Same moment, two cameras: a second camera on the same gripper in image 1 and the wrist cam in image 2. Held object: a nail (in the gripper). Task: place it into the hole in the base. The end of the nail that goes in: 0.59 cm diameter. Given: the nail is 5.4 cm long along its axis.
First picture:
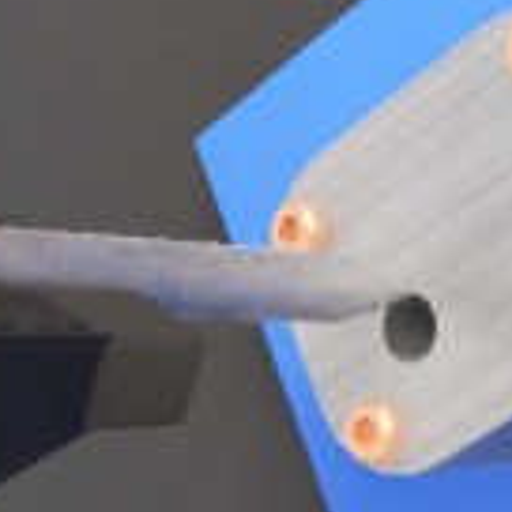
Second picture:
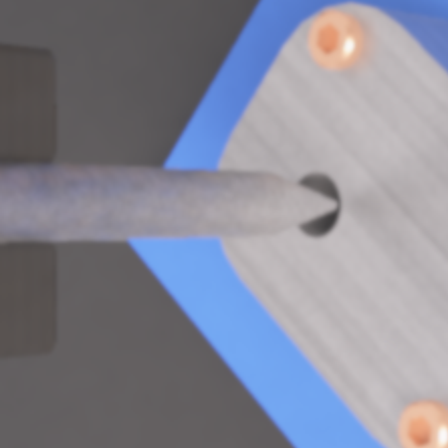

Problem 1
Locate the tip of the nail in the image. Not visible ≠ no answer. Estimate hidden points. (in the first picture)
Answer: [410, 291]

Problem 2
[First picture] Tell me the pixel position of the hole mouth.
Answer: [409, 327]

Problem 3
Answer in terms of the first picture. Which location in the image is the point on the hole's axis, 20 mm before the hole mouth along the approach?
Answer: [230, 327]

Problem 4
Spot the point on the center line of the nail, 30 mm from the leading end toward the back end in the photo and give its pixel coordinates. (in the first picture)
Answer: [118, 277]

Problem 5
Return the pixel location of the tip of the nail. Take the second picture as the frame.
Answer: [333, 205]

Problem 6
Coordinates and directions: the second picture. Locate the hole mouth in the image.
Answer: [316, 204]

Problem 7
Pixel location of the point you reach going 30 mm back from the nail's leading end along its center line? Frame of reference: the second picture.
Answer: [65, 202]

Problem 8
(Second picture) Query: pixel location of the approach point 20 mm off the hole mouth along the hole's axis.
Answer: [149, 203]

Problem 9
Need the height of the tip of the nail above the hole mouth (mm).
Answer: 1.4 mm

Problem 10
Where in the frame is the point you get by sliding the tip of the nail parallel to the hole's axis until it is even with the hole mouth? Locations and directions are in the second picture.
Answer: [343, 205]

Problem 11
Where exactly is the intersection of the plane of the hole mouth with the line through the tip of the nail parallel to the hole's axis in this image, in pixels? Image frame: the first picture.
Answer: [420, 291]

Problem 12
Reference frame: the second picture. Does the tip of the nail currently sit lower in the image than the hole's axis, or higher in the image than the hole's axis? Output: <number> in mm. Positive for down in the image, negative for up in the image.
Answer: 0.0

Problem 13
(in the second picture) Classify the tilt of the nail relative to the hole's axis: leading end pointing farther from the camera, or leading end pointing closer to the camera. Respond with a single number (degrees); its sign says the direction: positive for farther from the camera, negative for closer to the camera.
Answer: 1

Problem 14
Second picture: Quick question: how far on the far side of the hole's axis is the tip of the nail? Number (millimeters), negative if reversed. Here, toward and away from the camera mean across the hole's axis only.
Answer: -3.5

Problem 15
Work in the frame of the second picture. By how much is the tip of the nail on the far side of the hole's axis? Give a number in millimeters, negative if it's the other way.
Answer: -3.5
